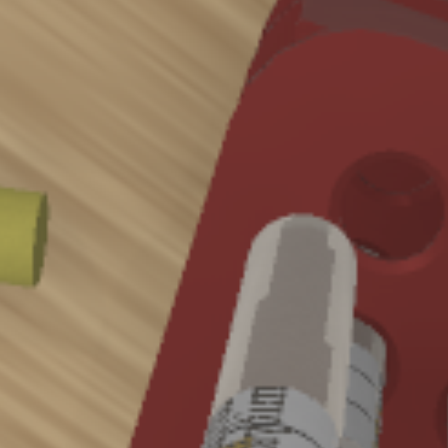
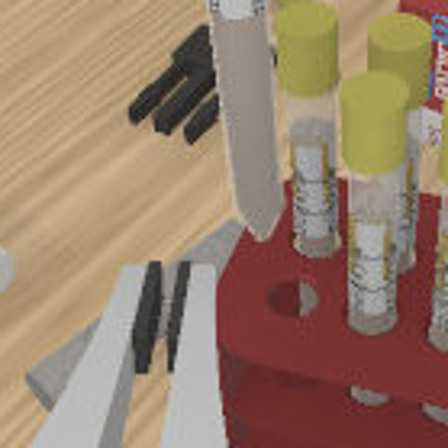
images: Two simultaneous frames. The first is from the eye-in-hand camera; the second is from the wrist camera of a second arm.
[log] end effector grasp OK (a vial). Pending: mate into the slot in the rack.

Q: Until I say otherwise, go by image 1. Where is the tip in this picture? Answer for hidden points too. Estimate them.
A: (306, 240)
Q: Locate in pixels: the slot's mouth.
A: (391, 213)
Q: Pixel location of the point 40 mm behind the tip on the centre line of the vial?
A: (281, 395)
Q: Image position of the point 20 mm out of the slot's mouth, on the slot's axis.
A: (386, 272)
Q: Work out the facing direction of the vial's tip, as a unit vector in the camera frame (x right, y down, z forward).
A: [-0.01, -0.46, 0.89]
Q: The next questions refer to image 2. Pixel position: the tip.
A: (262, 237)
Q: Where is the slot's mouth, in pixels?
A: (293, 295)
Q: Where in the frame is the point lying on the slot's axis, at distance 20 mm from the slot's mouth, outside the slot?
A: (288, 229)
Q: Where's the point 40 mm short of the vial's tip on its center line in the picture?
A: (244, 62)
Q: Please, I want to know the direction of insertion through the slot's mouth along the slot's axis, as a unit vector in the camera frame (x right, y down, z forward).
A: [0.07, 0.67, 0.74]
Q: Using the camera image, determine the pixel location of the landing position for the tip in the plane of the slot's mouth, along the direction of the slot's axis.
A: (271, 321)
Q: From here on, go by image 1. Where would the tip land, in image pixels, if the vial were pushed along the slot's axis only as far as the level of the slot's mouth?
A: (321, 167)
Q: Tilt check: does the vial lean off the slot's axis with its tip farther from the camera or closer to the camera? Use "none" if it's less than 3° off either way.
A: none
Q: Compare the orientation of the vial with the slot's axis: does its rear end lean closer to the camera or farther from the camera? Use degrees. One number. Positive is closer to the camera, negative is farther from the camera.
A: 0
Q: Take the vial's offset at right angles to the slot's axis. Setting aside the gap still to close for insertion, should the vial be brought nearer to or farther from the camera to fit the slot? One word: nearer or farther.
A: farther
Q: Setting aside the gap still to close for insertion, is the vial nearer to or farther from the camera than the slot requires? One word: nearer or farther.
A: nearer
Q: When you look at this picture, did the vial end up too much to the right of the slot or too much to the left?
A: left
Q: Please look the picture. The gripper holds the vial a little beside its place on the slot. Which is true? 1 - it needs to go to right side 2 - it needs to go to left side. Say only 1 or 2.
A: 1
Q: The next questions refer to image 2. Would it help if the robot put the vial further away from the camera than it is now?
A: Yes
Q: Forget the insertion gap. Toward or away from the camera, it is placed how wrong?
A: Too much toward the camera
